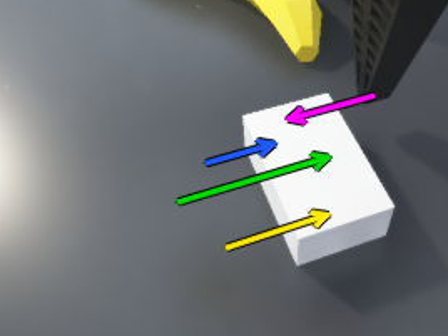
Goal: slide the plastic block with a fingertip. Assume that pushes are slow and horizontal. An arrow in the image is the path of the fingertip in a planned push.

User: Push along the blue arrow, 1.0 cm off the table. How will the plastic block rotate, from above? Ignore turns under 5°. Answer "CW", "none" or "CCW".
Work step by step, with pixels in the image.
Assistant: The push goes from [207, 162] to [273, 144].
In the image, it goes mostly right.
The center of mass is at [313, 174].
The push's line passes above the center of mass.
Pushing right, above the center of mass, turns it clockwise.
Answer: CW
